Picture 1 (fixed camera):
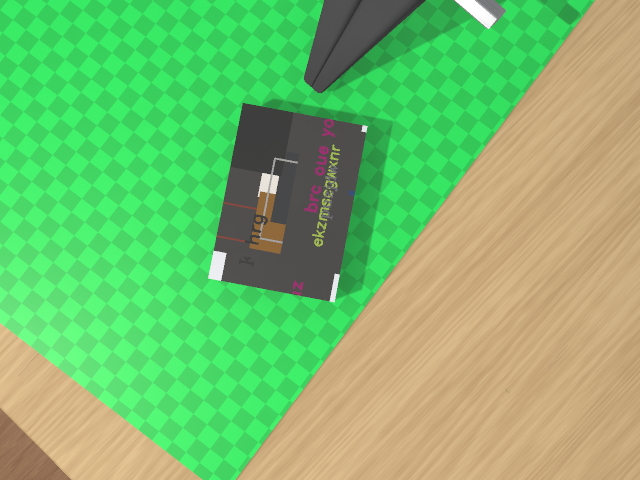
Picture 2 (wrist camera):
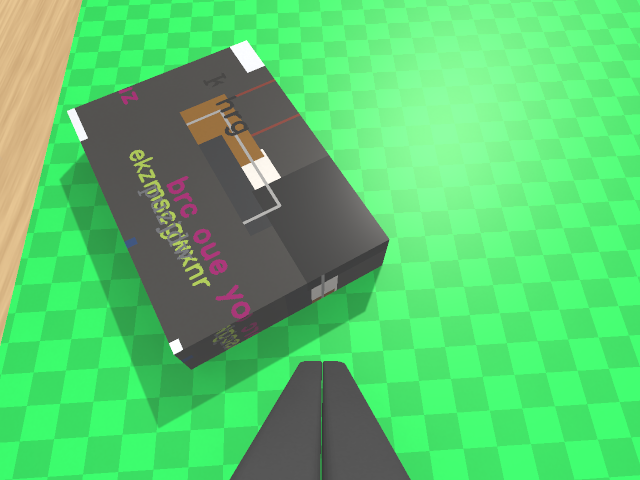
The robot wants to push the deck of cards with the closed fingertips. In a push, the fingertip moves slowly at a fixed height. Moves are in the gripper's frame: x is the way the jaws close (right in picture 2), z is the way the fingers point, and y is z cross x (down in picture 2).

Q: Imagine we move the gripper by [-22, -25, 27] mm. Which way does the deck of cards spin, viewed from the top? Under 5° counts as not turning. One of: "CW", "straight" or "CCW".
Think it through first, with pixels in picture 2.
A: The push goes from [322, 366] to [252, 243].
In picture 2, it goes mostly up.
The center of mass is at [222, 187]. Projected to the push's height, it's at [223, 192].
The push's line passes through the center of mass.
Pushing up, through the center of mass, slides it with almost no turn.
Answer: straight
